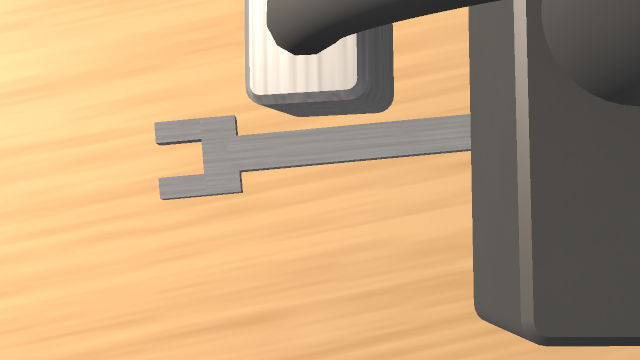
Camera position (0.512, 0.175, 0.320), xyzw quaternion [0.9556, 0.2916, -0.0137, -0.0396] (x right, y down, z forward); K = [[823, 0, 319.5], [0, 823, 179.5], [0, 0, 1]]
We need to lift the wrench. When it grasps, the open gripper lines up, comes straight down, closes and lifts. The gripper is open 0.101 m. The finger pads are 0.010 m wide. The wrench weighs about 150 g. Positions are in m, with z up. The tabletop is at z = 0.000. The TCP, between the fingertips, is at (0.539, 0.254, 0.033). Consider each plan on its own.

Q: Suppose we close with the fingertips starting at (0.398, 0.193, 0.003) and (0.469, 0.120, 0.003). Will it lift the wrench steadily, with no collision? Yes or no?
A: No

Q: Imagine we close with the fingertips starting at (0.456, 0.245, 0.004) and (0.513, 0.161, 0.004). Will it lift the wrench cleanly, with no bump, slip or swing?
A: Yes

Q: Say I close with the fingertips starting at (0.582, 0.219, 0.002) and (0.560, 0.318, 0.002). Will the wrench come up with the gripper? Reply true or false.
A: false
